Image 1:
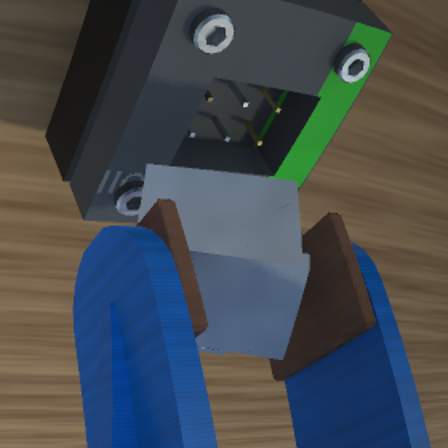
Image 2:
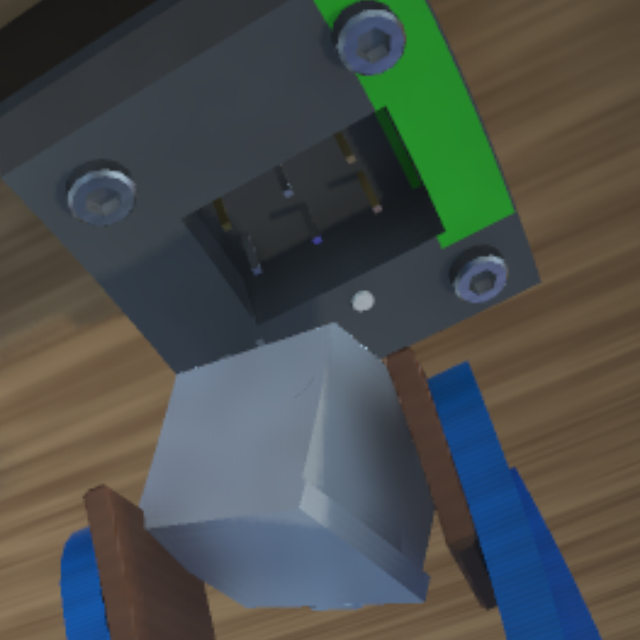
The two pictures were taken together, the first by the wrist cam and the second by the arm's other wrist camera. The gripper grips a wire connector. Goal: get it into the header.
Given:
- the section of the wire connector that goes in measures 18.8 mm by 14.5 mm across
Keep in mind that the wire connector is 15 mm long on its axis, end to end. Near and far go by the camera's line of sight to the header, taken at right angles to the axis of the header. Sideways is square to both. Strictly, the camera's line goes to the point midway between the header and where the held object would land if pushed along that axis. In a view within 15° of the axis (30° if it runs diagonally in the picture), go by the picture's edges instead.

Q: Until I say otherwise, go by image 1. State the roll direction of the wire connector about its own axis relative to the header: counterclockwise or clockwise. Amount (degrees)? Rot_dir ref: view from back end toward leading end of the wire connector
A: 22° counterclockwise
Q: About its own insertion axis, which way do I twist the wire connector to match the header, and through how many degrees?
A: Clockwise, through 22 degrees.
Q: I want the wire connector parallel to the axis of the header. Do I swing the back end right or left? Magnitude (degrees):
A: 18° right
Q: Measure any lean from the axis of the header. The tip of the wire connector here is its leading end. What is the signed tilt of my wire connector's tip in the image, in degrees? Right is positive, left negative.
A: 18°
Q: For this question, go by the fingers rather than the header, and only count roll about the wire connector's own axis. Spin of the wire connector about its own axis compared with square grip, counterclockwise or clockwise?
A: counterclockwise
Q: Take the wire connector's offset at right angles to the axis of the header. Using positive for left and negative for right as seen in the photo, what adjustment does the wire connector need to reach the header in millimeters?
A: -9.3 mm
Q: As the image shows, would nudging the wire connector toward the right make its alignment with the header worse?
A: No
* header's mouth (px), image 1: x=247, y=130
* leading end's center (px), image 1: x=217, y=217
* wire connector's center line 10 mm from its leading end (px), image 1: x=213, y=273
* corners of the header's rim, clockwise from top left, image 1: x=213, y=77, x=321, y=97, x=274, y=176, x=169, y=165
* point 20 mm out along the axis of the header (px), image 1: x=315, y=249
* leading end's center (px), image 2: x=311, y=393
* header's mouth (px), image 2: x=319, y=223
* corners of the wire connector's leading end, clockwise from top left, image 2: x=177, y=371, x=335, y=318, x=450, y=419, x=290, y=451
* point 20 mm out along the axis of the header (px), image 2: x=394, y=422
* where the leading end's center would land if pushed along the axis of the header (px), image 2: x=283, y=306
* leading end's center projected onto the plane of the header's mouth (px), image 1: x=189, y=163
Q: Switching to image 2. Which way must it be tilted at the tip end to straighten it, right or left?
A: left
